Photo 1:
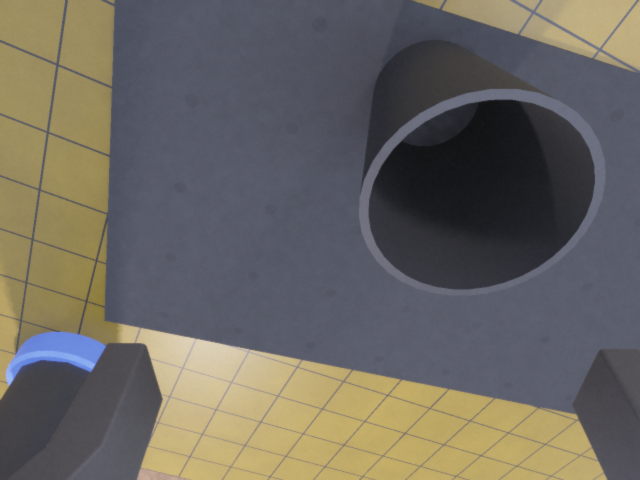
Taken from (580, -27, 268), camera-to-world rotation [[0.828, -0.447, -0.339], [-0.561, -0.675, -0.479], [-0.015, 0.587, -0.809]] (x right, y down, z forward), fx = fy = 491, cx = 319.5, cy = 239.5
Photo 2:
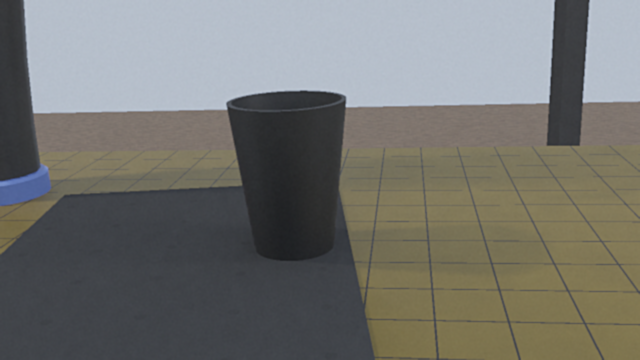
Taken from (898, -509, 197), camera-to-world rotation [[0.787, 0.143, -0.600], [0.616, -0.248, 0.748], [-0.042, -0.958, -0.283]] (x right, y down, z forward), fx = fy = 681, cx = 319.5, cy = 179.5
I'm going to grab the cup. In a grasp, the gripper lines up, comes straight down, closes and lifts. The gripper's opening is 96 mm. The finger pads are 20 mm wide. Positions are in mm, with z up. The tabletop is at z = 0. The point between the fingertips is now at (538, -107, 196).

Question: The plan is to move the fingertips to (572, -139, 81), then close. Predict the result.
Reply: It's held firmly, and lifts cleanly.

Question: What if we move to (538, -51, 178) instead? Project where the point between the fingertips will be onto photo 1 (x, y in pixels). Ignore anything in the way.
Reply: (220, 152)

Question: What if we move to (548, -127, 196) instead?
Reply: (448, 409)

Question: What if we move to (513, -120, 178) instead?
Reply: (311, 379)
